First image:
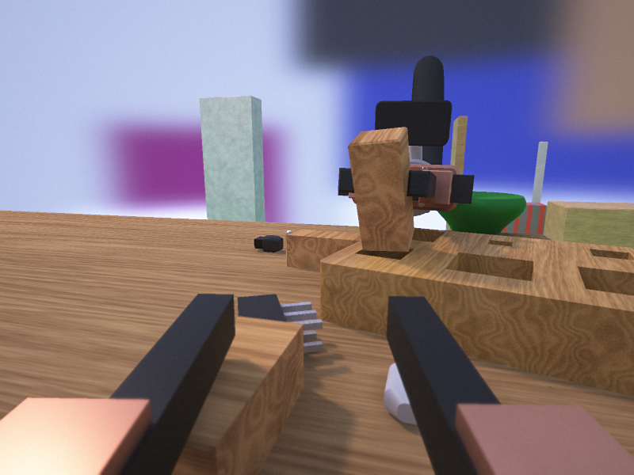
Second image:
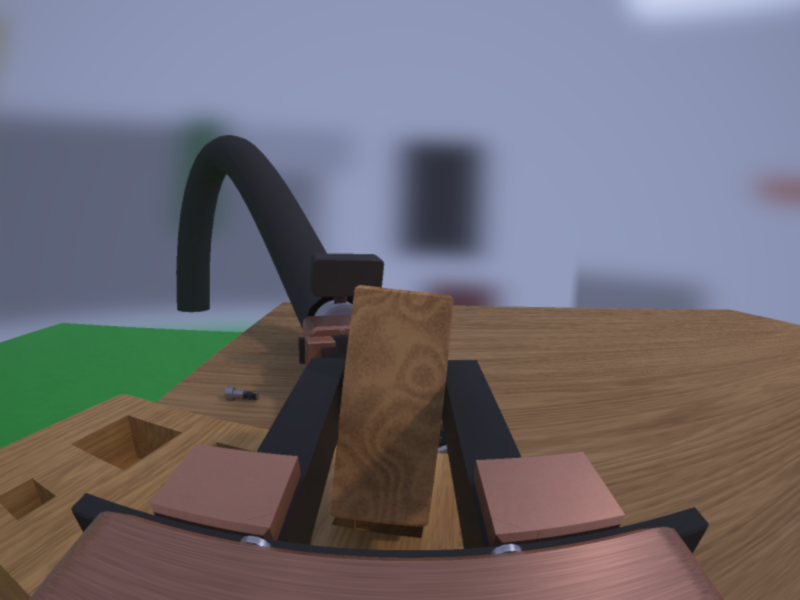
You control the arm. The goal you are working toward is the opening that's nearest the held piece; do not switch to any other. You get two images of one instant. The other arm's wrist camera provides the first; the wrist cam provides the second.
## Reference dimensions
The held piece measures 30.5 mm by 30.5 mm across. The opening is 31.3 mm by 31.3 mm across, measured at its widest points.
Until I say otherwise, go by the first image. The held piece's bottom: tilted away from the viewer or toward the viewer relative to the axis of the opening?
Away
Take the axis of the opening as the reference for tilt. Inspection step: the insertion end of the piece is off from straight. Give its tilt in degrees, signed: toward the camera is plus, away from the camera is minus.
-16.5°
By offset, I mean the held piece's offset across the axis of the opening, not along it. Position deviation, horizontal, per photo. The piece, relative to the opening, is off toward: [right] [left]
Right
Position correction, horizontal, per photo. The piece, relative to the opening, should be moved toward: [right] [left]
Left
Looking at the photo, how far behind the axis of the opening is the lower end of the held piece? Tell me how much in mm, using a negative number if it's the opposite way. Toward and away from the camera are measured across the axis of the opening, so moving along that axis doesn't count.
7.6
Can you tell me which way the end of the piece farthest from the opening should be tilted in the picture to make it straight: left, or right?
Right
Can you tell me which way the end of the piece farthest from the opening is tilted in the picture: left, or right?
Left
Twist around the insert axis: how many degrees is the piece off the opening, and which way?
8.8°, counterclockwise
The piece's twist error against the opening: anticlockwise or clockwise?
The twist error is anticlockwise.
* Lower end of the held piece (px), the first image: [389, 241]
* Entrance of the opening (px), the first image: [385, 251]
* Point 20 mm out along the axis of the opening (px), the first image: [386, 222]
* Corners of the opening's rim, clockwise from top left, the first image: [354, 253], [372, 244], [414, 249], [400, 259]
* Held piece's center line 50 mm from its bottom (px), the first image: [382, 172]
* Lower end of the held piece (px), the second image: [380, 507]
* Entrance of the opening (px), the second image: [384, 506]
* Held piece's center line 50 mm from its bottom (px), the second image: [395, 367]
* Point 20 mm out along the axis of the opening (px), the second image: [385, 462]
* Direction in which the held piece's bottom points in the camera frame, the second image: [-0.11, 0.98, -0.17]
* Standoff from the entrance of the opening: 5.4 mm
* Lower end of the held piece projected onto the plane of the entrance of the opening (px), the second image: [379, 518]
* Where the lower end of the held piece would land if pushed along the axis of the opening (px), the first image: [389, 248]
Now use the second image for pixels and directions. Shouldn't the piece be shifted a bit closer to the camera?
No
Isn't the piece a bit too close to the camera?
Yes
